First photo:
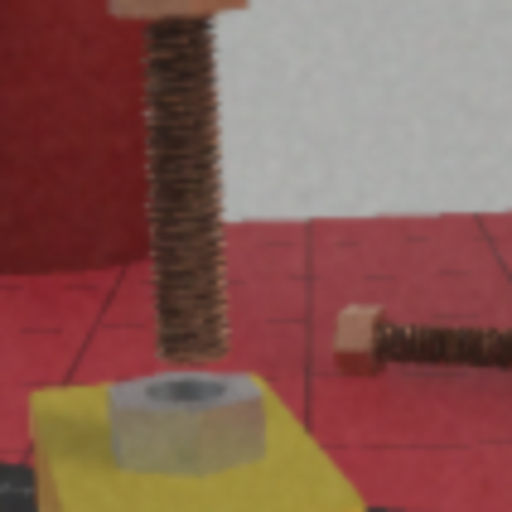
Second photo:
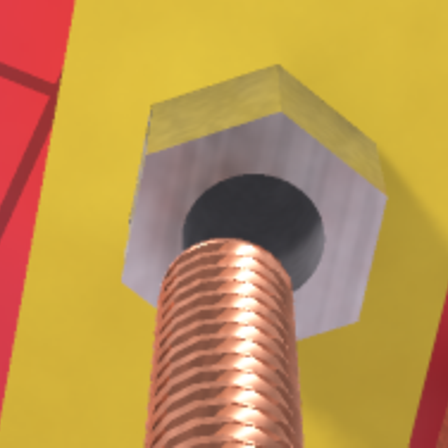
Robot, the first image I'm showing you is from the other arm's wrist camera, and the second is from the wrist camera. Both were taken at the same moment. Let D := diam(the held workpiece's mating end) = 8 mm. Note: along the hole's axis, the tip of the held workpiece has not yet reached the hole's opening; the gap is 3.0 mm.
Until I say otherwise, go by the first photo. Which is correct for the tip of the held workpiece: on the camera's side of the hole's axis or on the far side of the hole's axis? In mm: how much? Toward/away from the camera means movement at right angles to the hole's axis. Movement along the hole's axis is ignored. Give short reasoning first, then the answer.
The first photo: leading end at x=192, y=356, hole at x=184, y=390
The second photo: leading end at x=225, y=295, hole at x=253, y=239
Let g be the gap along the axis, d the offset away from the first photo's camera, and s the offset to the right in the first photo
s ≈ 1.0 mm
In the first photo it looks 3.5 mm out along the axis: 0.97 g + 0.26 d = 3.5
In the second photo it looks 3.1 mm out along the axis: 0.51 g + 0.8 d - 0.31 s = 3.1
Solving: g = 3.0 mm, d = 2.4 mm
=> 2.4 mm to the far side

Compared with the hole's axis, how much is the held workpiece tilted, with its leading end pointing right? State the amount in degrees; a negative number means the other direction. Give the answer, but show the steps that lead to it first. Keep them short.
Leading end at x=192, y=356
30 mm back along its center line: x=180, y=55
If it were straight, that would be at x=180, y=55
The difference has a component of 0.1 px right
At about 10.32 px/mm, that's 0.1 / 10.32 = 0.0 mm
Its back end leans asin(0.0 / 30) = 0° that way
=> 0

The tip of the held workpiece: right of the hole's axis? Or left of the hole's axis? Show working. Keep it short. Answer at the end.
Leading end at x=192, y=356, hole at x=184, y=390
Gap along the axis ≈ 3.0 mm
Pushed straight in, it lands at x=193, y=384
Its miss has a component of 9.3 px right
Scale that way ≈ 9.79 px/mm
Offset = 9.3 / 9.79 = 0.9 mm
=> right

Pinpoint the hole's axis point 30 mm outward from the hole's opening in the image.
x=171, y=89

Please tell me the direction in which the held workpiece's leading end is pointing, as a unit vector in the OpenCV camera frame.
[0.06, 0.95, 0.31]

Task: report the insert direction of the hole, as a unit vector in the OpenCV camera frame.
[0.06, 0.95, 0.31]

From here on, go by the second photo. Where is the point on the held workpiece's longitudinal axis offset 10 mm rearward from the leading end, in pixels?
x=224, y=409

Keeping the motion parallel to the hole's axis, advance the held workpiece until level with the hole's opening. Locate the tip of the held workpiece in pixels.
x=226, y=266

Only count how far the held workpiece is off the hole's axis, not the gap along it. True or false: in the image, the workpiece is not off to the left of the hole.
False
